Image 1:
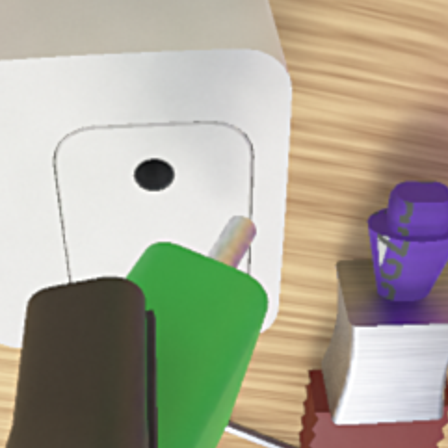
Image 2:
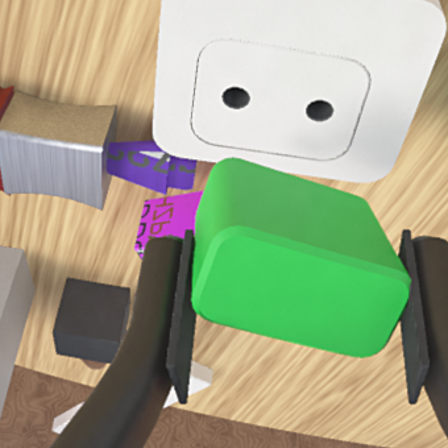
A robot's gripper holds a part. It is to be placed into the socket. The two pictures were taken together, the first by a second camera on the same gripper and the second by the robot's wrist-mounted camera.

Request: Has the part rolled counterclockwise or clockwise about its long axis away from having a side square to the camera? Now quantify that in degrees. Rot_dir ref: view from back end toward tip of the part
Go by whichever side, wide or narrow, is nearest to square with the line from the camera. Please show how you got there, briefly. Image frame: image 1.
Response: Across its tip, its midline runs from (216, 269) to (242, 280)
Square to the camera, that would run from (216, 267) to (241, 282)
So it's rolled about 10° counterclockwise
Answer: counterclockwise, 10 degrees

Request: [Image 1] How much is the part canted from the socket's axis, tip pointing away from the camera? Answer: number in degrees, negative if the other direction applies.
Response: 4

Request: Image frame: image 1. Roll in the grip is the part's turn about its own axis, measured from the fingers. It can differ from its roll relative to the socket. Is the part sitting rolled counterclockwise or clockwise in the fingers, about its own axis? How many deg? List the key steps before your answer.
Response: Across its tip, its midline runs from (216, 269) to (242, 280)
Square in the fingers, that would run from (216, 273) to (242, 276)
So it's rolled about 21° clockwise
Answer: clockwise, 21 degrees

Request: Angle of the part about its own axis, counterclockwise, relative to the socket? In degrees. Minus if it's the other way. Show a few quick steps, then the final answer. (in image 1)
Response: Across its tip, its midline runs from (216, 269) to (242, 280)
Matched to the socket, that would run from (215, 271) to (242, 278)
So it's rolled about 11° clockwise
Answer: -11

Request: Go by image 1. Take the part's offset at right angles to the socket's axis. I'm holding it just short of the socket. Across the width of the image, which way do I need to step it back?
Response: To the left.

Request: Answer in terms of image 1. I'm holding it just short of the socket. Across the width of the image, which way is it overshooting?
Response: To the right.

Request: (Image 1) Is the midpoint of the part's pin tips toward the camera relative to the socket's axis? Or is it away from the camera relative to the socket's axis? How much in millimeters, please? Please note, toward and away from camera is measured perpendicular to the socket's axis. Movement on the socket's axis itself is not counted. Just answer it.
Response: toward, 1.6 mm
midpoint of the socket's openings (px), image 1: (156, 223)
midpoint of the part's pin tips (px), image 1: (229, 274)
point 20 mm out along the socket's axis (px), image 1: (159, 311)
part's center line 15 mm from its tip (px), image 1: (190, 340)
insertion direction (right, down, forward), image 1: [0.00, -0.69, 0.72]
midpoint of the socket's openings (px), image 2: (278, 104)
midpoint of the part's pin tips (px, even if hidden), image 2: (276, 185)
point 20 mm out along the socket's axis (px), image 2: (275, 166)
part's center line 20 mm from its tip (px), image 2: (286, 224)
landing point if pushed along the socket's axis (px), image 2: (278, 139)
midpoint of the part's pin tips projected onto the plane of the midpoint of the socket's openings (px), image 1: (221, 210)
